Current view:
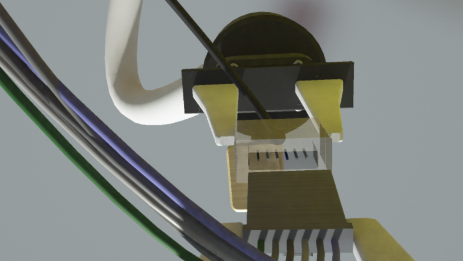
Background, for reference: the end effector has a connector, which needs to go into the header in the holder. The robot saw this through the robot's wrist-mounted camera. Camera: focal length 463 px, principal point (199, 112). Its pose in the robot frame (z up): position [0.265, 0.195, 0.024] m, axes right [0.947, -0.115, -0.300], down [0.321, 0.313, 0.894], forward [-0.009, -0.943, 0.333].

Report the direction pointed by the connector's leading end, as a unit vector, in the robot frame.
[-0.03, -1.00, -0.07]
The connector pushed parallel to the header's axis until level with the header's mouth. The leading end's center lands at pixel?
(281, 150)
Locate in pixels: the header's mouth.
(283, 160)
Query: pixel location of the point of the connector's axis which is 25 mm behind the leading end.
(297, 241)
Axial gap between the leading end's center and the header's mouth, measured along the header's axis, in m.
0.0238 m
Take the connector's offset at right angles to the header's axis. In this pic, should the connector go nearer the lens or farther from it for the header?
Farther
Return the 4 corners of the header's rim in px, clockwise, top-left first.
(247, 152), (318, 150), (318, 168), (248, 170)
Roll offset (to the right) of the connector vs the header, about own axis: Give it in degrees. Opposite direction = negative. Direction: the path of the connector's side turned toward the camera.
-1
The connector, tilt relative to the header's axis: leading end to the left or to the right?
right
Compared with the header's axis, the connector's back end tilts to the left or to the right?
left
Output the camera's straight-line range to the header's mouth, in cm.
14.6 cm
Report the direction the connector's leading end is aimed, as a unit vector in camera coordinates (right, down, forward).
[0.11, -0.38, 0.92]
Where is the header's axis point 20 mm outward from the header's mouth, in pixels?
(289, 186)
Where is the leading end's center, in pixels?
(289, 179)
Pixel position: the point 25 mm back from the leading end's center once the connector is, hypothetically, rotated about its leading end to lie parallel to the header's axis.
(300, 226)
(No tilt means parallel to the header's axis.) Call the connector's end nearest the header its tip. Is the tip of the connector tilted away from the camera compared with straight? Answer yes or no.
no
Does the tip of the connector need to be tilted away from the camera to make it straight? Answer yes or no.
yes
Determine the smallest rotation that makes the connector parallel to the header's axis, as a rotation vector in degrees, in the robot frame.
[-8, 0, 2]
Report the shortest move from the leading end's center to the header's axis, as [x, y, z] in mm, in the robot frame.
[1.5, 0.2, 3.2]
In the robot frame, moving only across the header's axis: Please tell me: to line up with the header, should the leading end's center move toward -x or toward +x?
+x
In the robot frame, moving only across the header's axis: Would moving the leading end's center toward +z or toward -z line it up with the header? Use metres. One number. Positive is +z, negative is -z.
0.0032
